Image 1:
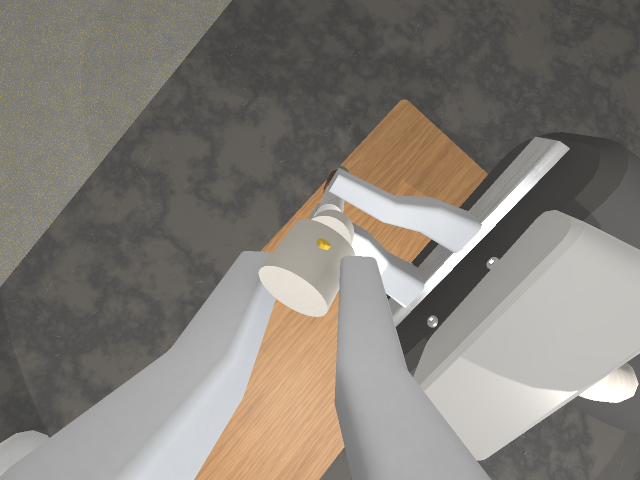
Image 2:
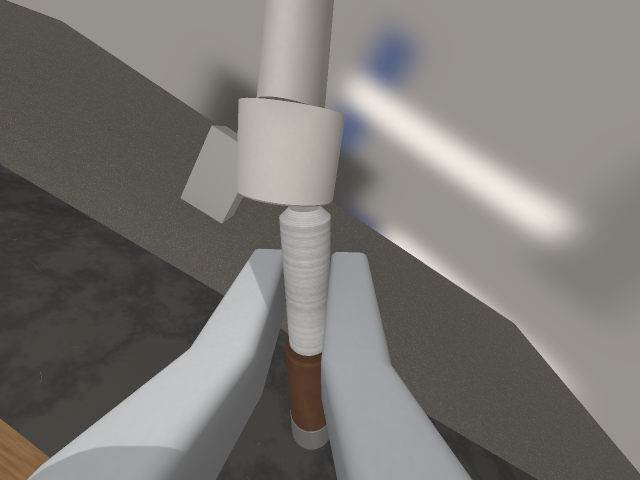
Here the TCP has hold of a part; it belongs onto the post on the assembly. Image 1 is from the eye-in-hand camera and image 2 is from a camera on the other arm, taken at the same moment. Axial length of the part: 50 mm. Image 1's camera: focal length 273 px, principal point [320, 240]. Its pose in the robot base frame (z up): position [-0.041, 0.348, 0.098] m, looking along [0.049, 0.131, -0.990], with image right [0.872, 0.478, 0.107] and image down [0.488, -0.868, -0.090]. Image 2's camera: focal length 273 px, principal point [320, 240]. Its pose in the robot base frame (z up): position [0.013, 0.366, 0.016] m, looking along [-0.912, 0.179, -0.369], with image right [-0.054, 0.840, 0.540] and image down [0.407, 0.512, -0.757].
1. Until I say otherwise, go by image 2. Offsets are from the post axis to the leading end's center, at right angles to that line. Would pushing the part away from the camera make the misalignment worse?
No

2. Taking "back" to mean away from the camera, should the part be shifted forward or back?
back

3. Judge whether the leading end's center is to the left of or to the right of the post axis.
Left

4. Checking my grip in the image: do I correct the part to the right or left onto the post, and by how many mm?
Right, 3.4 mm

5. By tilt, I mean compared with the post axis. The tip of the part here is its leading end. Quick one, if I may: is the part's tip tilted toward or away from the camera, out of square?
Toward

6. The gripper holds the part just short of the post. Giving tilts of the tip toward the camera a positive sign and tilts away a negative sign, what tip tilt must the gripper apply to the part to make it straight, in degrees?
-6.9°
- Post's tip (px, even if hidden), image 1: [328, 218]
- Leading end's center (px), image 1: [331, 232]
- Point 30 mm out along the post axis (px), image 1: [318, 257]
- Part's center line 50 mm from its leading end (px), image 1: [292, 291]
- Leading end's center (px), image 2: [285, 195]
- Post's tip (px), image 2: [304, 206]
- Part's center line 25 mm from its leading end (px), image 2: [300, 24]
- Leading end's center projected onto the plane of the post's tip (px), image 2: [286, 212]
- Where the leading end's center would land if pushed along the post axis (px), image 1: [331, 228]

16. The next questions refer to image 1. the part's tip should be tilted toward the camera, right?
yes

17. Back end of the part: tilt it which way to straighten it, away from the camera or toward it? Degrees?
Away from the camera, 9.4°
